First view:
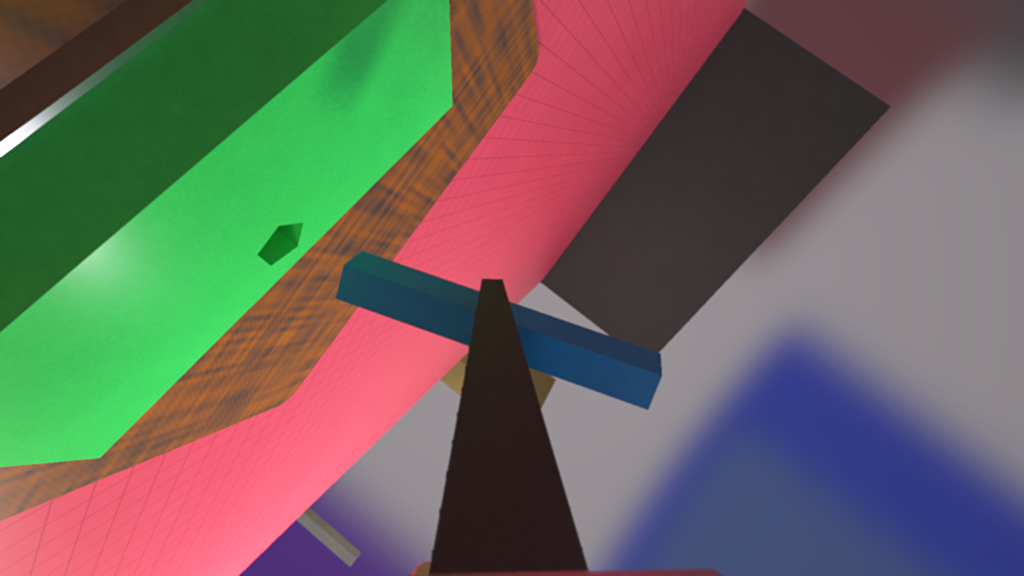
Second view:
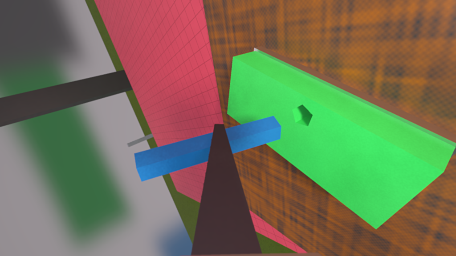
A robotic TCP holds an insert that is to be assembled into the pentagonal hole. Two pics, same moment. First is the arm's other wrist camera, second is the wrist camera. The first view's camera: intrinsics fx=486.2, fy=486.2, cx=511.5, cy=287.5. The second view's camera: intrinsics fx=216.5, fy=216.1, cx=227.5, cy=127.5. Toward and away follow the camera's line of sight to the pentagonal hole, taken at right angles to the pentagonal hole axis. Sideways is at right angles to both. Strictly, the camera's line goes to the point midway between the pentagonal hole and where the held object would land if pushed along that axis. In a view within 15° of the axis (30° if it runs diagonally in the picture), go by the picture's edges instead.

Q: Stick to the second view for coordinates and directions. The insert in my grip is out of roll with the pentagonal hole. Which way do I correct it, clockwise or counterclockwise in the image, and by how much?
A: Clockwise, by 11°.
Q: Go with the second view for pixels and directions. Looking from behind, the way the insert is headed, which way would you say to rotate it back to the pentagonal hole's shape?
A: Clockwise.
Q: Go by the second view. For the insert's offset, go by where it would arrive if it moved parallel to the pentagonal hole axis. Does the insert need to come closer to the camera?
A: Yes.
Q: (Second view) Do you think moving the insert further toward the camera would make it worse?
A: No
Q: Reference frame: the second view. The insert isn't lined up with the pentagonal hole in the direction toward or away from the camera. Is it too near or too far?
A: Too far
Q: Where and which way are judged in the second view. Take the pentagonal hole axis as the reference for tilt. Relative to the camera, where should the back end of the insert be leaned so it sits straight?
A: Toward the camera
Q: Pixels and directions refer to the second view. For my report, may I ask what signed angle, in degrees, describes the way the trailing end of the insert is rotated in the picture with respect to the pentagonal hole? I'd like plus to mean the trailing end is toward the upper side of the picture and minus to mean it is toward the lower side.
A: +13°
